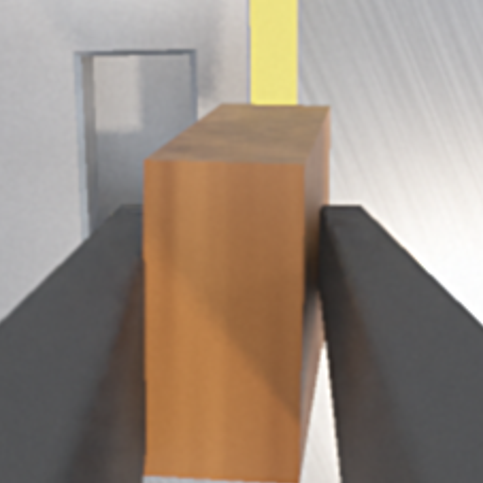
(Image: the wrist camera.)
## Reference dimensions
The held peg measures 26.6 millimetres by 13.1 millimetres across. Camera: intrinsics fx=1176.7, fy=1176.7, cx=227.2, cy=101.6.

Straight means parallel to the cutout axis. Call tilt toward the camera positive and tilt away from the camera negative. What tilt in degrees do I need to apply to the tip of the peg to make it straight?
+8°
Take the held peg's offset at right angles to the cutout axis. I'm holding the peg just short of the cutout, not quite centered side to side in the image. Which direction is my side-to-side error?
Rightward.
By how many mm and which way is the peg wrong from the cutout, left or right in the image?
17.6 mm right
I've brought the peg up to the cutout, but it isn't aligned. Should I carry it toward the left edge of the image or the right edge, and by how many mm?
The left edge, 17.6 mm
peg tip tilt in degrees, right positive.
9
